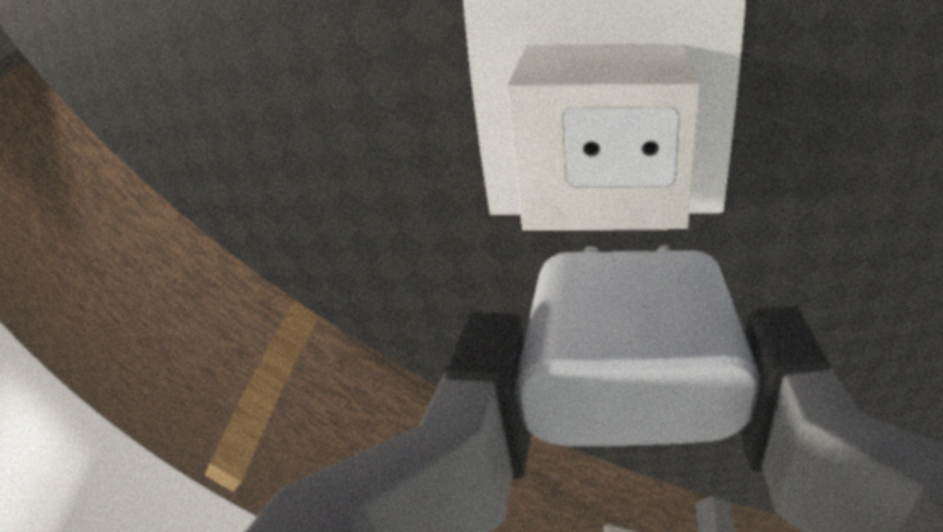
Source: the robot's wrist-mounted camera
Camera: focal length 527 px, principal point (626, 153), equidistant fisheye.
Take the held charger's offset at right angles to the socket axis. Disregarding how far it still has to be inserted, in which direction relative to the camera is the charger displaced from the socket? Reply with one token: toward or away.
away

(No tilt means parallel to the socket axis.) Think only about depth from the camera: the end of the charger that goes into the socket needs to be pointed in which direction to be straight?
Toward the camera
